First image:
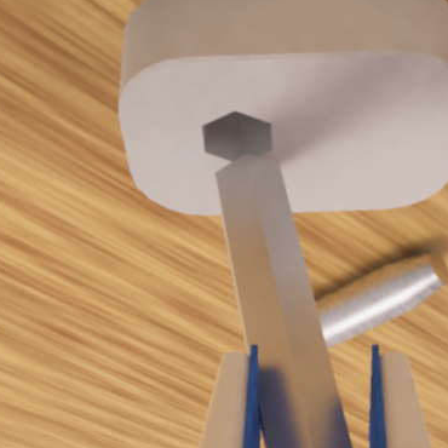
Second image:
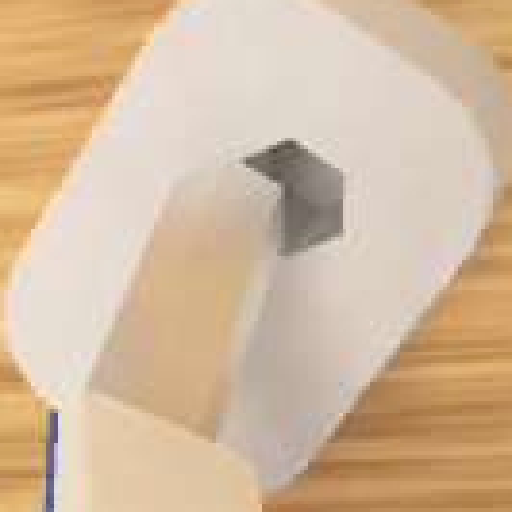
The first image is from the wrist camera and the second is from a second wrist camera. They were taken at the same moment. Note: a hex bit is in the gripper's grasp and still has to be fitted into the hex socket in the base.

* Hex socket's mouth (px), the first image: [237, 138]
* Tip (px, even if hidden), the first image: [247, 179]
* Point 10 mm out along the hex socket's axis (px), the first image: [238, 200]
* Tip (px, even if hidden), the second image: [231, 204]
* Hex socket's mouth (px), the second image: [288, 199]
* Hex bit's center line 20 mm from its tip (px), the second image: [170, 364]
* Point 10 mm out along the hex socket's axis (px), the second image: [252, 246]
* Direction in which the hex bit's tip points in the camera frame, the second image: [0.26, -0.60, 0.76]
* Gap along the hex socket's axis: 4.1 mm
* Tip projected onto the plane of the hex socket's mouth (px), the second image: [246, 186]
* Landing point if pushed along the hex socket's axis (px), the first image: [247, 155]
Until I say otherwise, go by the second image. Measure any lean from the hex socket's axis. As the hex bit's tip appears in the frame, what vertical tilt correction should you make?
Tip tilted down
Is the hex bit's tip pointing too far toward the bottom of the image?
No
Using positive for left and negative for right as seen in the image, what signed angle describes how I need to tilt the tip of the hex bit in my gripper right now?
-4.7°
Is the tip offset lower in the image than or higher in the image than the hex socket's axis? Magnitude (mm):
Higher, 0.6 mm
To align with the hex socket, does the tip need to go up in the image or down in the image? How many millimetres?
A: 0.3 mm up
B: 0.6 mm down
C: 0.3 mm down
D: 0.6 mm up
B
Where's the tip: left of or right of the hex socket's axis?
Left
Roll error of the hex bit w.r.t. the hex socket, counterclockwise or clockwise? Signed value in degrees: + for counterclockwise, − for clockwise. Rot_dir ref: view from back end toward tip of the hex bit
0.0
